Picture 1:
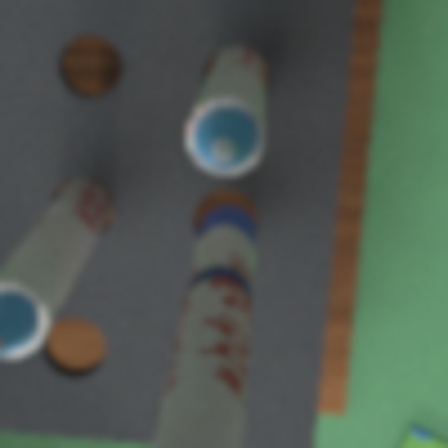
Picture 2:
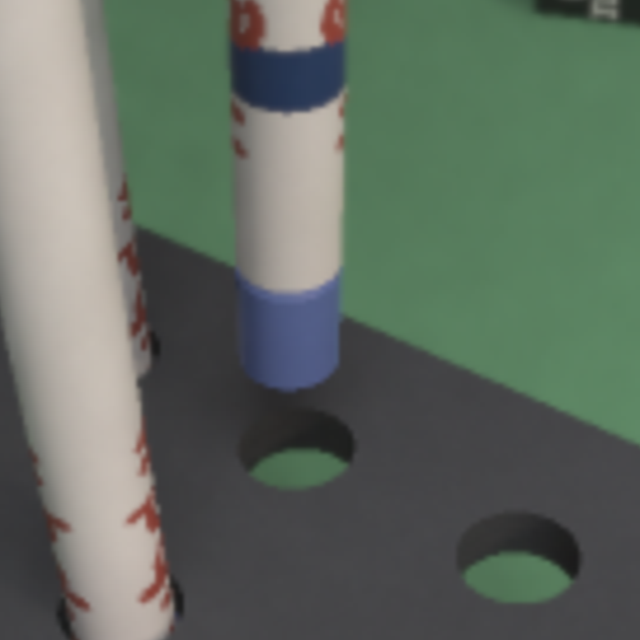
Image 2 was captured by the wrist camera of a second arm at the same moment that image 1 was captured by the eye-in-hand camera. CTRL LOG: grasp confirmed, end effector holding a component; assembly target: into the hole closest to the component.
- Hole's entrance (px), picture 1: (225, 221)
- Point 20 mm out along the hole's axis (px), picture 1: (221, 253)
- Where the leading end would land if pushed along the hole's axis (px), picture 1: (230, 217)
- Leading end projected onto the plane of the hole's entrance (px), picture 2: (295, 440)
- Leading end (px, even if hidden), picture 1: (228, 230)
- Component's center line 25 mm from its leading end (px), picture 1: (220, 287)
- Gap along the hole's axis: 8.7 mm
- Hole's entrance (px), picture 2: (296, 447)
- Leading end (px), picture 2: (289, 363)

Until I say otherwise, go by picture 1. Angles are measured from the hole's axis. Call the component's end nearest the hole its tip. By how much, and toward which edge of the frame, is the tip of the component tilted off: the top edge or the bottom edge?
4.2° toward the top edge

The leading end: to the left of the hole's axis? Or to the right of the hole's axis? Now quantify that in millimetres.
Right, 0.7 mm

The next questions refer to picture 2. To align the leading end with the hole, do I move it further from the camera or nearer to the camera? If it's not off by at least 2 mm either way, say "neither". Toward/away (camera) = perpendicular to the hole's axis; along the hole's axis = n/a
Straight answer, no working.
neither
